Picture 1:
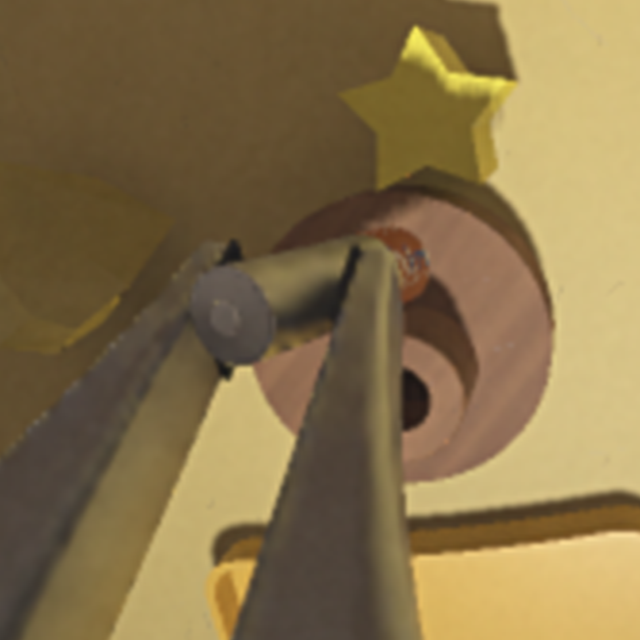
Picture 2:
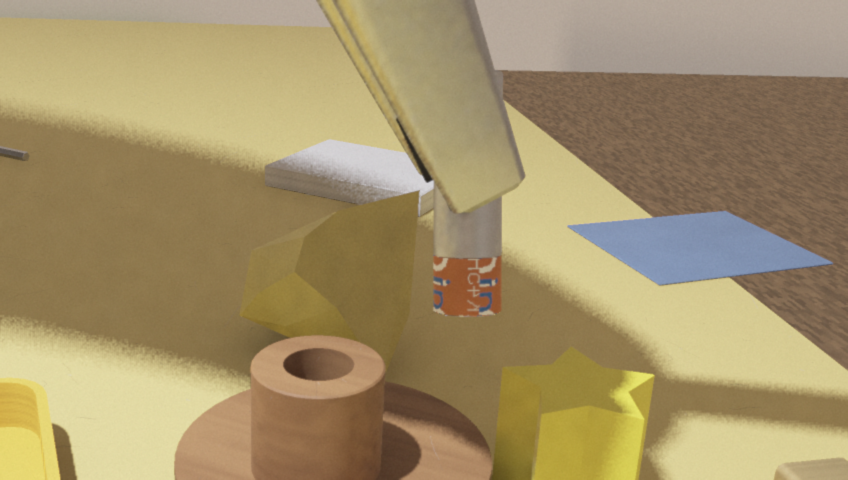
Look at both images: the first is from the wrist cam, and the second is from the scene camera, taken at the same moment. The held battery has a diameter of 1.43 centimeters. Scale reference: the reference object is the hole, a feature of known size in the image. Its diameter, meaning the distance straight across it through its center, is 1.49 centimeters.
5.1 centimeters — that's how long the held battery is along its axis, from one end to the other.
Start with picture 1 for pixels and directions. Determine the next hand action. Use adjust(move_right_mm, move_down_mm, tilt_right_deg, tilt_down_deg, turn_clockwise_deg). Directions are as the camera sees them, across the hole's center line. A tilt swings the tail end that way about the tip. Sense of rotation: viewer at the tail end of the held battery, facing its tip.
adjust(-2.8, 30.7, 15, 0, 0)

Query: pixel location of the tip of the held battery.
(394, 264)

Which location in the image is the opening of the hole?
(394, 399)

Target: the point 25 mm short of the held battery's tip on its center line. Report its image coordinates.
(323, 288)

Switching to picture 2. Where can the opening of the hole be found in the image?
(318, 364)

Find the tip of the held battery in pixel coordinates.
(467, 311)

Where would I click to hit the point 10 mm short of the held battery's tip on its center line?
(467, 264)

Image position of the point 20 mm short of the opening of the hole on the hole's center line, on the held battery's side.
(320, 275)

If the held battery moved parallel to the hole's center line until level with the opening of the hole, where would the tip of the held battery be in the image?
(463, 362)

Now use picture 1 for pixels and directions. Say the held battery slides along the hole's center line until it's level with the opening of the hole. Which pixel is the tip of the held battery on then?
(407, 253)

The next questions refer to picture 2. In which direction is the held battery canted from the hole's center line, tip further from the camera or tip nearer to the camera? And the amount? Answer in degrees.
nearer, 15°

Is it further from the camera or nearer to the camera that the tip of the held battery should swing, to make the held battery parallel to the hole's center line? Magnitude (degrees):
further, 15°
